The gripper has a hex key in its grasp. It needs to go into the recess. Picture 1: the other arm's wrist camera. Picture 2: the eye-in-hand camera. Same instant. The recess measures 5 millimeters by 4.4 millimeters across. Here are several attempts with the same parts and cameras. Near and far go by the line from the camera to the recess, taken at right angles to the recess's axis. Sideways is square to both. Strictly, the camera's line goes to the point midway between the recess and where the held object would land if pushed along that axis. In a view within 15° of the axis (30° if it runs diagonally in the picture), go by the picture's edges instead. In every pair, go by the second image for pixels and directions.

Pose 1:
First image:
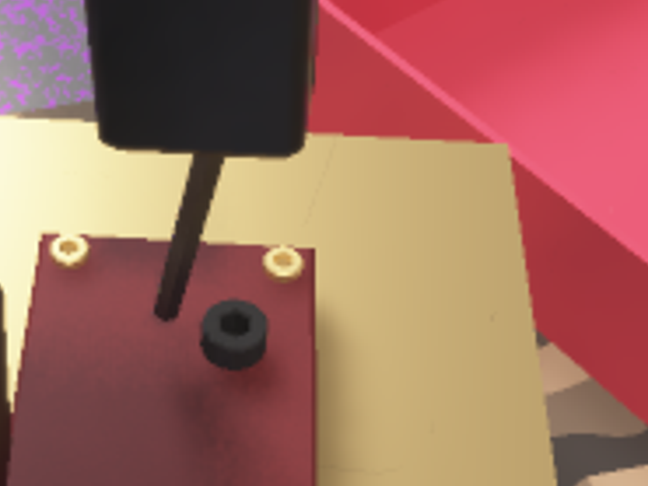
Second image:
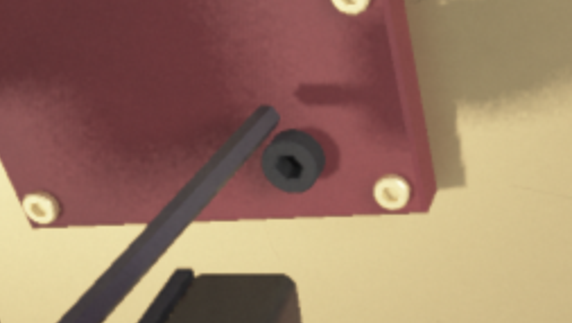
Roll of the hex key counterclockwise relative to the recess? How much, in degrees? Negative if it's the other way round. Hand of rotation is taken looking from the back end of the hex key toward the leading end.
-6

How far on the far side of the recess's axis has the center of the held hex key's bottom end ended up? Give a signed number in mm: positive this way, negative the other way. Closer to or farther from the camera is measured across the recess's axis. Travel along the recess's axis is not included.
-7.4
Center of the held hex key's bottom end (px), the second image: (269, 114)
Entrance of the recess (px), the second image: (288, 168)

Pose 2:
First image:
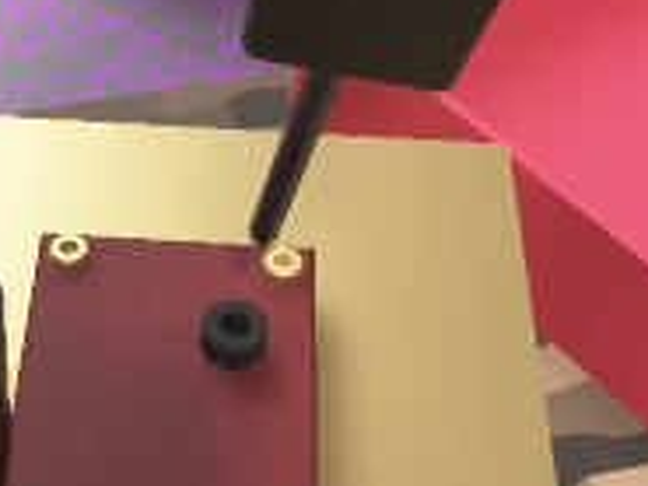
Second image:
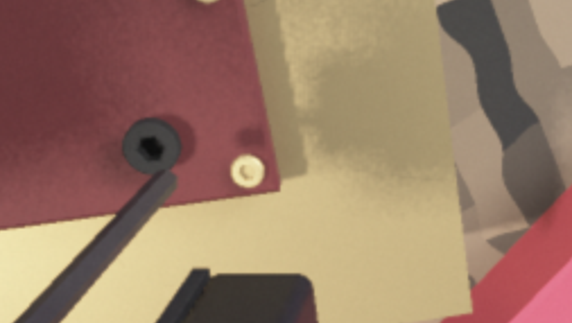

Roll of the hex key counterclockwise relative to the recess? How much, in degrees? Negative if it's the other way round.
9

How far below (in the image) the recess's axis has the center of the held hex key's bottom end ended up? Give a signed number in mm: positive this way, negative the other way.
2.2
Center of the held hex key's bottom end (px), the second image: (167, 179)
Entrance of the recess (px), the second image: (150, 149)

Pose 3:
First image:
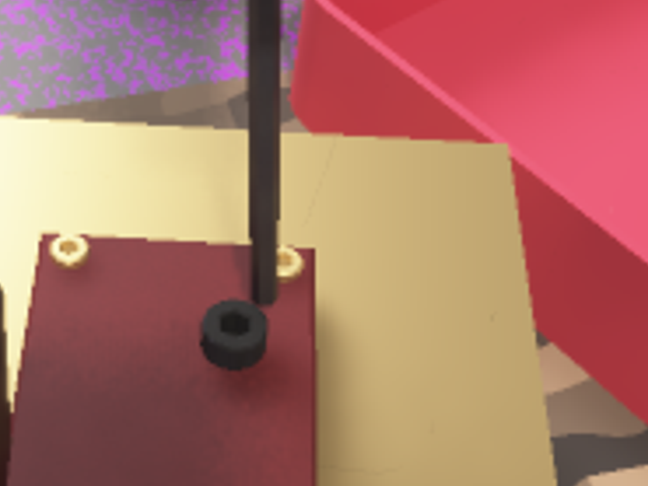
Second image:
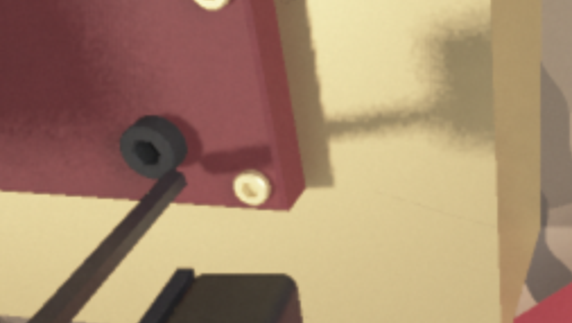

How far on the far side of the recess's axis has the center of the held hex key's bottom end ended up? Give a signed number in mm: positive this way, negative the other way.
-0.9
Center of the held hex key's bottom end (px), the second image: (175, 179)
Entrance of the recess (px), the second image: (146, 154)

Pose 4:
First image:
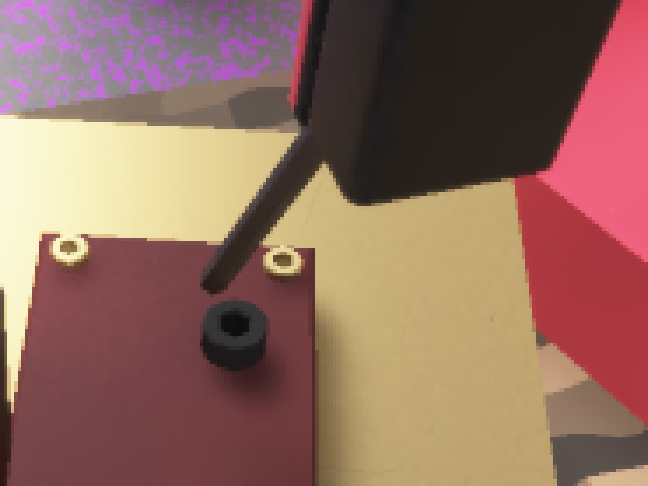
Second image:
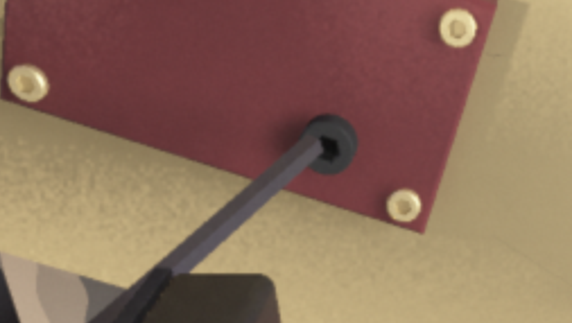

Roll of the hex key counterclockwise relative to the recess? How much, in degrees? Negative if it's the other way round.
-1

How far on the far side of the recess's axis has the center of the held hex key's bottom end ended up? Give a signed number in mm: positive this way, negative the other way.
-3.7
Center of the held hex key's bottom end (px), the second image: (312, 145)
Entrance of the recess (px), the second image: (325, 149)

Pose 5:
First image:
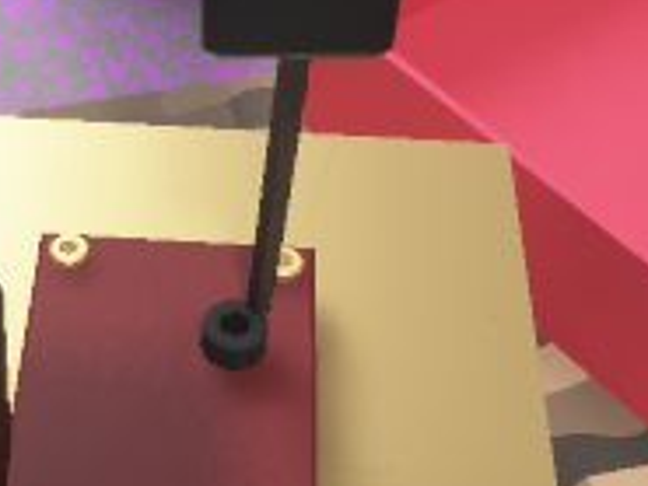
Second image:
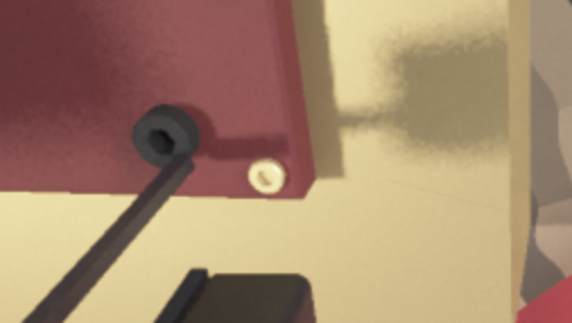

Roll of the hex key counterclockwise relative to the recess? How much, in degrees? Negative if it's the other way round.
-14
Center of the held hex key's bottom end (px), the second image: (184, 163)
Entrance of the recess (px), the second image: (160, 143)
